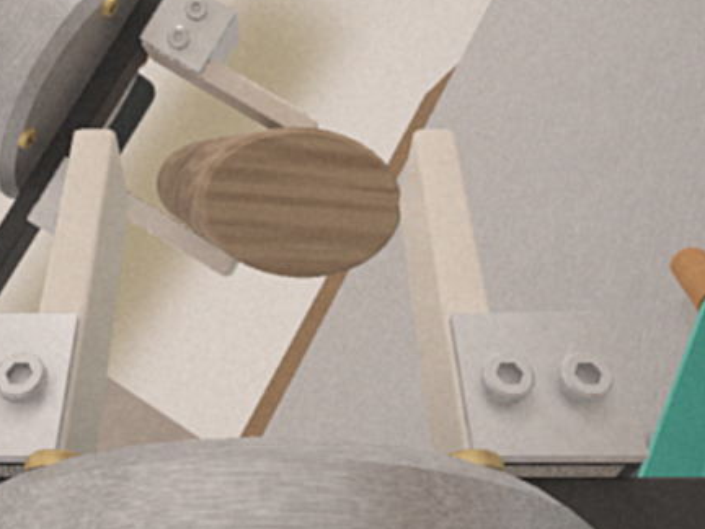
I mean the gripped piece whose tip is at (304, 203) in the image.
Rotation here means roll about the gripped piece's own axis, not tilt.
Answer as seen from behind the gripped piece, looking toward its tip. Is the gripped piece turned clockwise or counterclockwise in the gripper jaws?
Clockwise

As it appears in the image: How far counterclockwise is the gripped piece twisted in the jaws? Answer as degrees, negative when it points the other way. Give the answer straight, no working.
28

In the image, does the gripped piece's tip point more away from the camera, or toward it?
Toward
